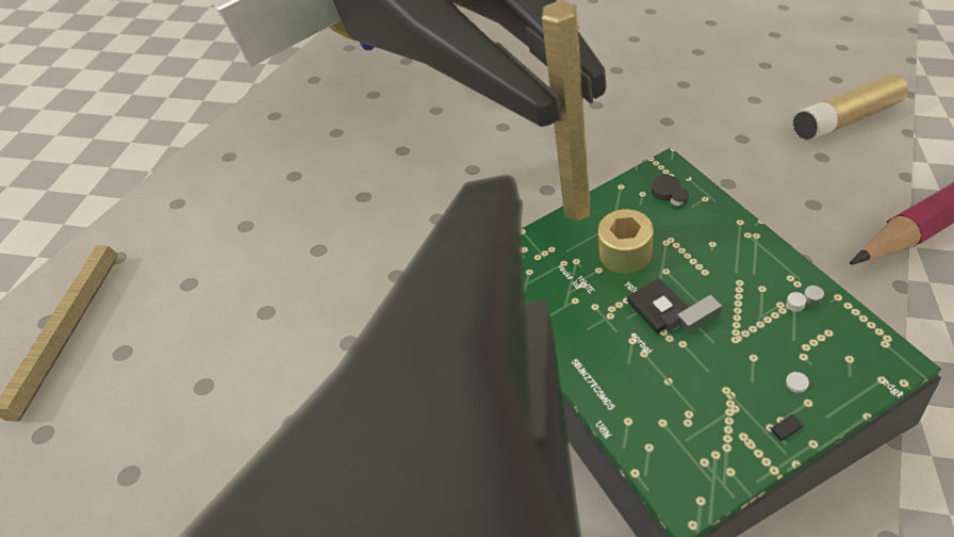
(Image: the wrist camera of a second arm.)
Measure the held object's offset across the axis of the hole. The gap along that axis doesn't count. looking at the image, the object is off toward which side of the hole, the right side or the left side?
the left side
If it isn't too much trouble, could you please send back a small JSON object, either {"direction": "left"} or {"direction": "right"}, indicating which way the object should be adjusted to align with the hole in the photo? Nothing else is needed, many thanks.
{"direction": "right"}
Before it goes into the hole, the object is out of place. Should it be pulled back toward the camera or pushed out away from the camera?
Pulled back
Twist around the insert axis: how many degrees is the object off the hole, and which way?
23°, counterclockwise
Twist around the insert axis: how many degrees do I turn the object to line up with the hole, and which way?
23°, clockwise
